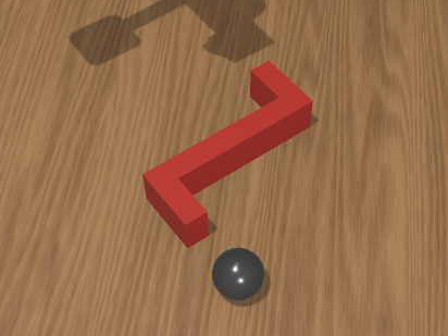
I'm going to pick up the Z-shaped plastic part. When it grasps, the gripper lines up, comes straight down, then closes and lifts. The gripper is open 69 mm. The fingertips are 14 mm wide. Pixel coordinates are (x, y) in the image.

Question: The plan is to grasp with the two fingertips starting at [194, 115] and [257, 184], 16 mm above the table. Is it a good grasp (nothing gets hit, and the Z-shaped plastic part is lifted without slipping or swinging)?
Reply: Yes
